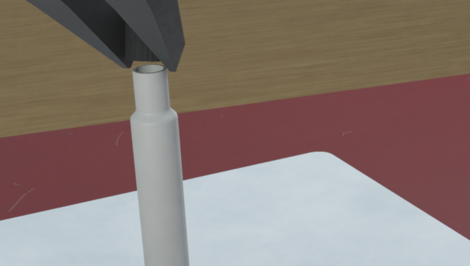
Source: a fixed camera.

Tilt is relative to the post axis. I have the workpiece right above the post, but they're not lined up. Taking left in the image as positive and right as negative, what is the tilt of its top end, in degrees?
-6°
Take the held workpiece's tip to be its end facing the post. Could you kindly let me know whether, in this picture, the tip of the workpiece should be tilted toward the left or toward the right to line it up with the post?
The tip should be tilted toward the right.
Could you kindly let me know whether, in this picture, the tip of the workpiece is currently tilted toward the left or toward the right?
The tip is tilted toward the left.
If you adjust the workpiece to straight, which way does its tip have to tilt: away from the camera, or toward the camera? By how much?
Away from the camera, 11 degrees
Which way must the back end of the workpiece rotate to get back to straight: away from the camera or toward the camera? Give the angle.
Toward the camera, 11°
